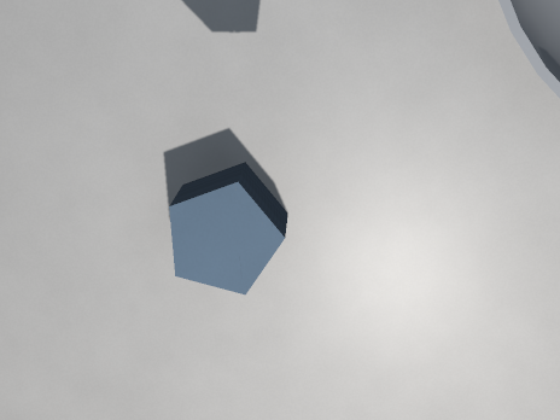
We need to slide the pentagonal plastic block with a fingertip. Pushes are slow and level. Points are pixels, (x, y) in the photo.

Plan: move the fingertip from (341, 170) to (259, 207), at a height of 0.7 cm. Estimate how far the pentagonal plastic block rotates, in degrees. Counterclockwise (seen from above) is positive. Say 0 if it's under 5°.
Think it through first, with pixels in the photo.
In the photo, it goes mostly left.
The center of mass is at (227, 227). Projected to the push's height, it's at (229, 221).
The push's line passes through the center of mass.
Pushing left, through the center of mass, slides it with almost no turn.
Answer: 0
